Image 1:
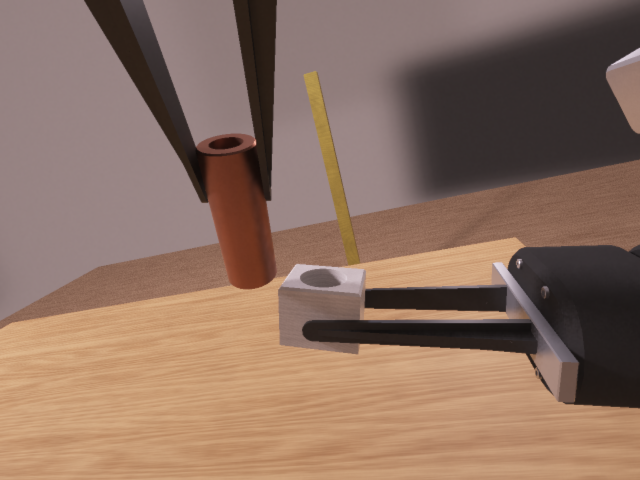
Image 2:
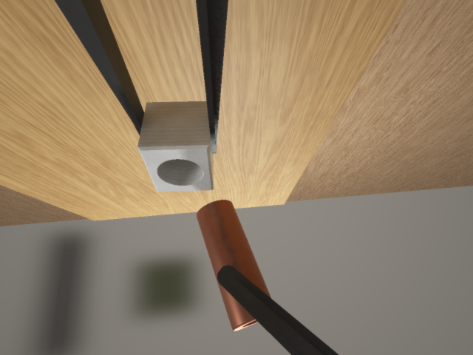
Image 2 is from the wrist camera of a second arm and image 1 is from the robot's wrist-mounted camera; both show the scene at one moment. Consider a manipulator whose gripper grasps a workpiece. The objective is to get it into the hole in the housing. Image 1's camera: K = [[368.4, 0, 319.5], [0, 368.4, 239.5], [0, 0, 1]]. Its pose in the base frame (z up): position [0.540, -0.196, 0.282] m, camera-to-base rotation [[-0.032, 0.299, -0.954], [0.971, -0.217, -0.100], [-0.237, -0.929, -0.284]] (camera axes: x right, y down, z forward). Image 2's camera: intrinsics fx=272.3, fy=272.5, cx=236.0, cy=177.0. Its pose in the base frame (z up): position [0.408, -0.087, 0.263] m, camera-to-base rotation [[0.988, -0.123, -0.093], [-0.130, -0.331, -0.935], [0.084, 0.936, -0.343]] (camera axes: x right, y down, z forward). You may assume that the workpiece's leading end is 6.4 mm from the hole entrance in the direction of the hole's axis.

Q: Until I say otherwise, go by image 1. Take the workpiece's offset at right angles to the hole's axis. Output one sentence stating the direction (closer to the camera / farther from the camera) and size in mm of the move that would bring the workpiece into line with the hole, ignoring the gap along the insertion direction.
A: Move it 7.0 mm farther from the camera.
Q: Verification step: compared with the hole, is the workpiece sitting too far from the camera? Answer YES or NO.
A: NO
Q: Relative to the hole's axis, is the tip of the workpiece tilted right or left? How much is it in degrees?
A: Right, 5°
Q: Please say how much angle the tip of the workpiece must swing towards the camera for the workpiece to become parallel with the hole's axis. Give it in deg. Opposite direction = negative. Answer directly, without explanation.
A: +17
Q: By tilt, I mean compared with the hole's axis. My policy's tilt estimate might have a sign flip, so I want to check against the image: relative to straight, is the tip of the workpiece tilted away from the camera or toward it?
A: The tip is tilted away from the camera.
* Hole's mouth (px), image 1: [323, 277]
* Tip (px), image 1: [252, 273]
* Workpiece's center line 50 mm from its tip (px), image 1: [233, 178]
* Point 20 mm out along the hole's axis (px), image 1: [323, 240]
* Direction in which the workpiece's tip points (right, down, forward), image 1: [0.06, 0.82, 0.57]
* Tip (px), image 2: [214, 210]
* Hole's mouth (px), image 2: [180, 173]
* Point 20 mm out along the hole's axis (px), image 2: [178, 206]
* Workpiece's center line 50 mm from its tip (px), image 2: [244, 291]
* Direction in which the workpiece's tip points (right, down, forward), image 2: [-0.35, -0.78, 0.52]
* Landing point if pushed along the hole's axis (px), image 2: [214, 201]
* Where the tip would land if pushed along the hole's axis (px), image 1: [253, 285]
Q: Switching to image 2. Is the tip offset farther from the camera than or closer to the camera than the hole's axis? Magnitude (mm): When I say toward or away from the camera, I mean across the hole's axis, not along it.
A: Farther, 29.7 mm
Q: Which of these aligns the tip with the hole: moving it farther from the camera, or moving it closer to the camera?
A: Closer
